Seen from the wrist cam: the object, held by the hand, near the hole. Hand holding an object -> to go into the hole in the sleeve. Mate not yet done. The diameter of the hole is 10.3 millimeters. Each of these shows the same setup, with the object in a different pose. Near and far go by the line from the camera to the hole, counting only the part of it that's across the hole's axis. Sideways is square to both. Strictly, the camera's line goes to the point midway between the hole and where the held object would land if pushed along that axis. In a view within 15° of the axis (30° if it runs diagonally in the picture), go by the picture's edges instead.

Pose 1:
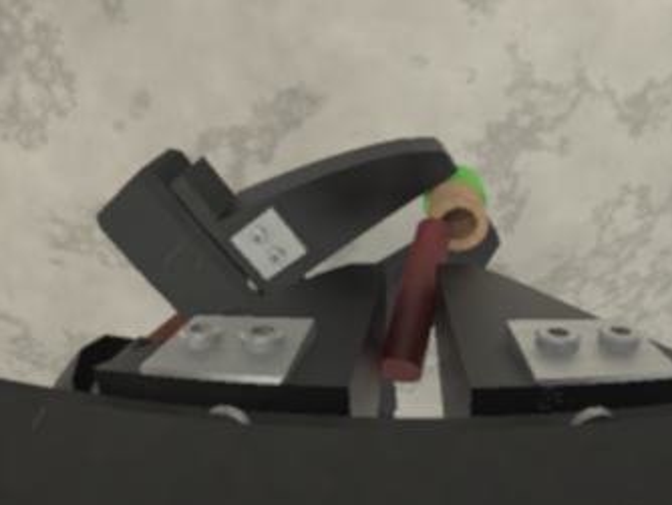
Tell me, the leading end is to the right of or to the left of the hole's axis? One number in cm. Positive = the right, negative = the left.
-0.7

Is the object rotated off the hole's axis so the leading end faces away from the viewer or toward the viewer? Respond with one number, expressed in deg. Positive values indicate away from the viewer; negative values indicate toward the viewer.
-12.0

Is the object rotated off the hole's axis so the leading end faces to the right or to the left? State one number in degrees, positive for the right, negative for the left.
+12.7

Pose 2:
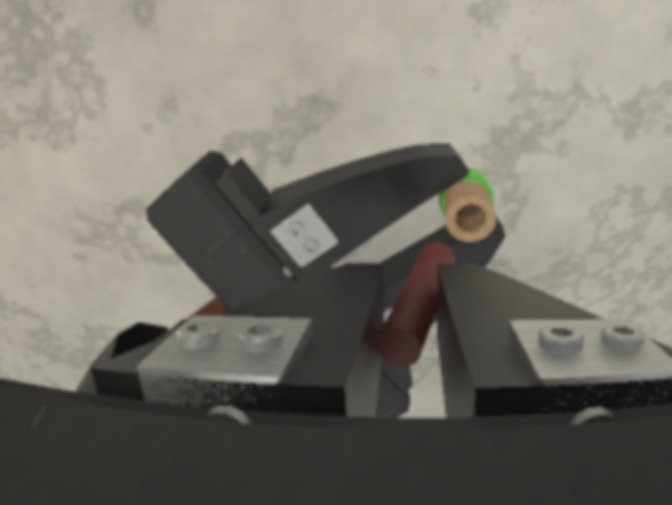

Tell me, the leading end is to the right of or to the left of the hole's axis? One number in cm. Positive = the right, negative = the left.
-1.2

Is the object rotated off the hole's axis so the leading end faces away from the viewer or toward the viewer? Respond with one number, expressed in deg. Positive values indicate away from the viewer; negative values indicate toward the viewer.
+9.4

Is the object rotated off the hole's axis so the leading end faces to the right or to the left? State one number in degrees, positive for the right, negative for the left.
+11.3

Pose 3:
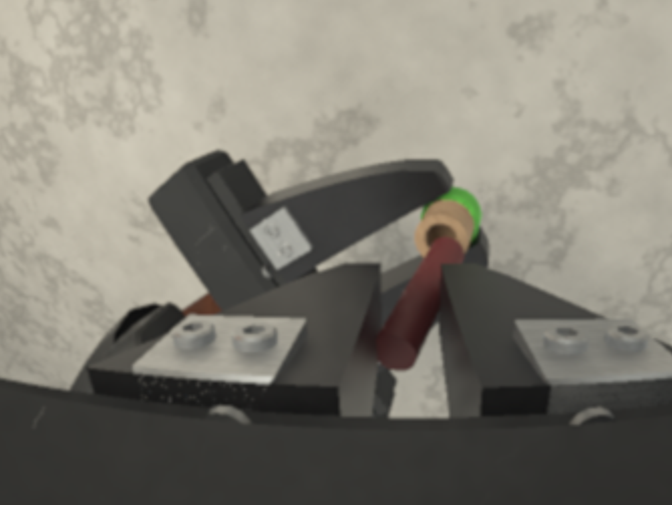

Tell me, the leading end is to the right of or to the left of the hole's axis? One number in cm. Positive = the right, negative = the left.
+0.3

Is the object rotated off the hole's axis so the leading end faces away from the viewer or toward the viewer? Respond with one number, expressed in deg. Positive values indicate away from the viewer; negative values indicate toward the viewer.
-2.8

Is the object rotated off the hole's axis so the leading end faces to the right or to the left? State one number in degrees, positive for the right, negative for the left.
+2.7
